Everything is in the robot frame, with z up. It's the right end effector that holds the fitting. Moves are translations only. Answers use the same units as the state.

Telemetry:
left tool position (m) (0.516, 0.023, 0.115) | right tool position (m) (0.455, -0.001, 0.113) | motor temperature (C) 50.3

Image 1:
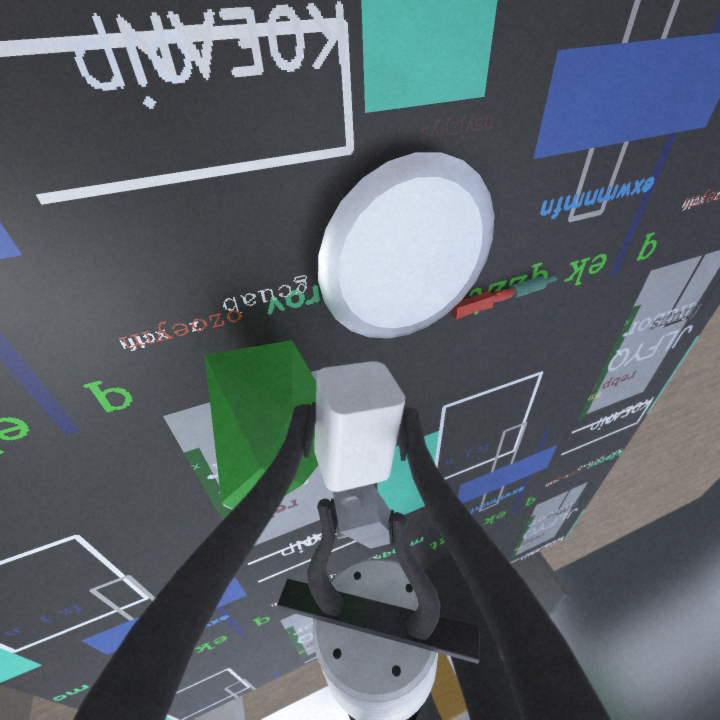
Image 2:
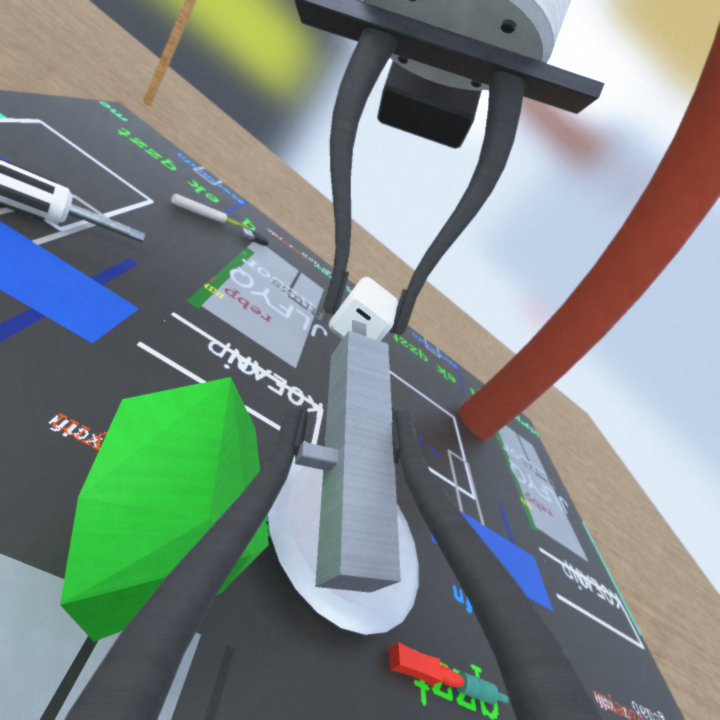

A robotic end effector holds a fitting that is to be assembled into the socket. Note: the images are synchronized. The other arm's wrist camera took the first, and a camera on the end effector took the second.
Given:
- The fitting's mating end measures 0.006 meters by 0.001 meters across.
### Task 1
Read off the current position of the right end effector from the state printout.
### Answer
(0.455, -0.001, 0.113)
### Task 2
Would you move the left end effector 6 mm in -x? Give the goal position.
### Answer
(0.510, 0.023, 0.115)
